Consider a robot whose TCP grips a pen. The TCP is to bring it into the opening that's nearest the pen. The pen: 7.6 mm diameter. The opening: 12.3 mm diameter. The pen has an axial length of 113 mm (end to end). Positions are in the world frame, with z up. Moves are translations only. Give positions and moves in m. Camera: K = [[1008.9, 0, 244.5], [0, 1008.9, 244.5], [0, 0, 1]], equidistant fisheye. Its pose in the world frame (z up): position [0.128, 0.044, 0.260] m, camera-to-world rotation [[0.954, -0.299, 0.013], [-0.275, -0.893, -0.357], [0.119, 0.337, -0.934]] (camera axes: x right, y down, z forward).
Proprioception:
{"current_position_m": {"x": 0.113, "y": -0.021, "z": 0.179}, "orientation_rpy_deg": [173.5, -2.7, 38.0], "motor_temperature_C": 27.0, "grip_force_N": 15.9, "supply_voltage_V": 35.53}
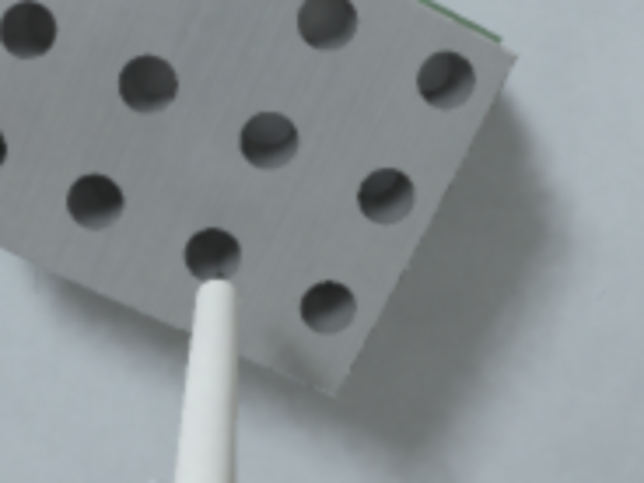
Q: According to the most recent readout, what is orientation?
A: [173.5, -2.7, 38.0]

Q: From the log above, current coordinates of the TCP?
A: {"x": 0.113, "y": -0.021, "z": 0.179}
